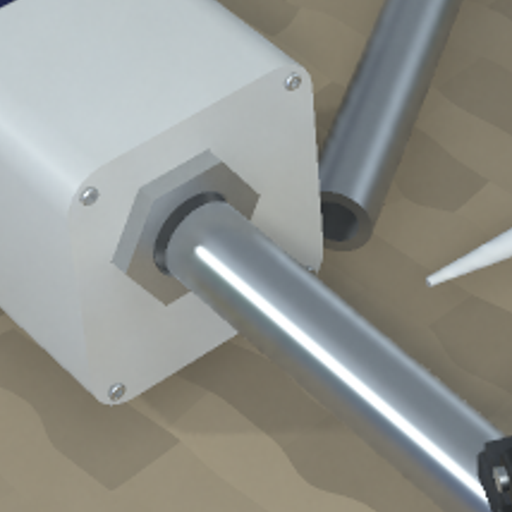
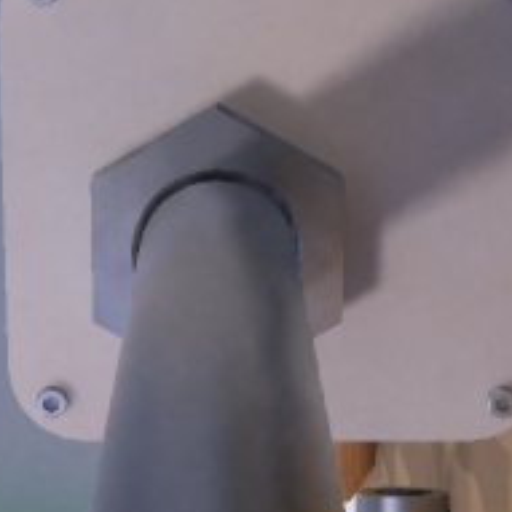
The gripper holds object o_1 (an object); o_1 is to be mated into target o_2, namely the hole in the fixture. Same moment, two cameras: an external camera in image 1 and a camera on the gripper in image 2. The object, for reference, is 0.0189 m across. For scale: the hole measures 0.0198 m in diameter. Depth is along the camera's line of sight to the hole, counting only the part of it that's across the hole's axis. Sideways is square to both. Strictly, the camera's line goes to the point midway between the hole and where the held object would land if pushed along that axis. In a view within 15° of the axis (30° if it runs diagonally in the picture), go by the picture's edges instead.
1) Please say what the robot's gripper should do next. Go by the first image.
It's lined up and straight, so guide it straight in.
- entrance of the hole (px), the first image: [193, 234]
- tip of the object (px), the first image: [202, 240]
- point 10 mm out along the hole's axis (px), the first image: [222, 258]
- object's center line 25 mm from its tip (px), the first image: [275, 302]
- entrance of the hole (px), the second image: [217, 253]
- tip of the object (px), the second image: [217, 257]
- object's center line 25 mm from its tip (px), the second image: [217, 324]
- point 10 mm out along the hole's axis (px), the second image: [217, 276]
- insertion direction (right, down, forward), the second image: [0.00, -0.21, 0.98]
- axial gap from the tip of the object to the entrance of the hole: 2.6 mm
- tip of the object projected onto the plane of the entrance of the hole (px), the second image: [217, 251]
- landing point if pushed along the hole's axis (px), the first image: [194, 234]
